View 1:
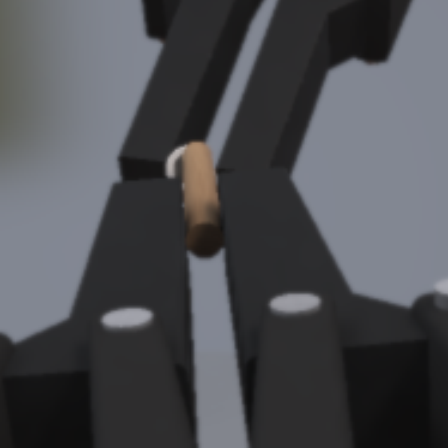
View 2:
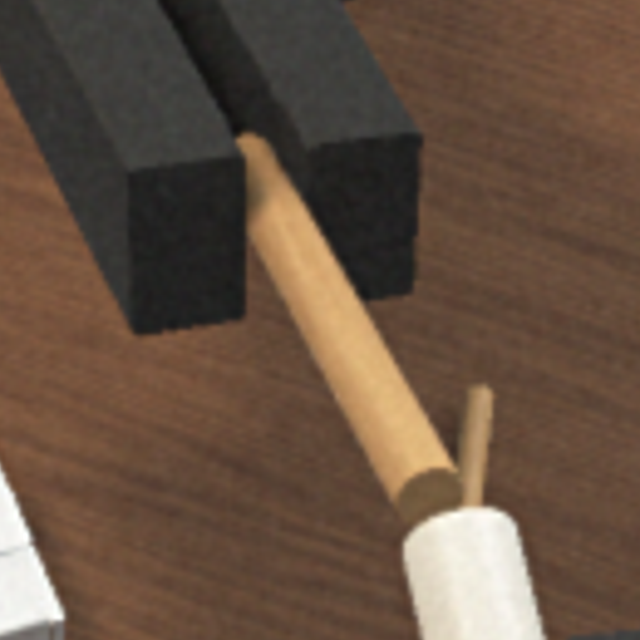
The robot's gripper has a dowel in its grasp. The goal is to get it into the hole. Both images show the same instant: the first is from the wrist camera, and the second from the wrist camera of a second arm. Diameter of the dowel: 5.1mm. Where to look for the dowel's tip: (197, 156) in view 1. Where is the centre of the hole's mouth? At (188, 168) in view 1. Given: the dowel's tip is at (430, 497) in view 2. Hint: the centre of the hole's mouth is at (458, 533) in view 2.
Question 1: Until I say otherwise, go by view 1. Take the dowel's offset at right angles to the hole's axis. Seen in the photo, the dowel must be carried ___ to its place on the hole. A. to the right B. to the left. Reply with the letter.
B
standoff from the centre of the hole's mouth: 2.3 mm
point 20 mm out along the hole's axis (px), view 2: (400, 295)
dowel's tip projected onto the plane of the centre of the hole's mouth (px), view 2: (437, 526)
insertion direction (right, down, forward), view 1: [0.10, 0.15, 0.98]
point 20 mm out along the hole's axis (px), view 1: (176, 145)
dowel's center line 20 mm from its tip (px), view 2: (344, 342)
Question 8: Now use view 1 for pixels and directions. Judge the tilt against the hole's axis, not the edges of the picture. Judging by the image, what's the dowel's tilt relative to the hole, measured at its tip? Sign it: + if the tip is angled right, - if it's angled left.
-5.8°
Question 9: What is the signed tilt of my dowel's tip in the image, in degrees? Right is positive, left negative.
-5.8°
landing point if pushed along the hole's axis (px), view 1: (198, 158)
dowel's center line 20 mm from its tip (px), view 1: (200, 185)
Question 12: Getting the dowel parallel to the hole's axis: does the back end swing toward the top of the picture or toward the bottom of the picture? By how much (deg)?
24.5° up
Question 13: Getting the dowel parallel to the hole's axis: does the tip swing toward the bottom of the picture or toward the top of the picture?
down
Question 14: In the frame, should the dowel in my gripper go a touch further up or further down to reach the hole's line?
down
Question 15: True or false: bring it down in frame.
True
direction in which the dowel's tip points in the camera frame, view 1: [-0.01, -0.28, 0.96]
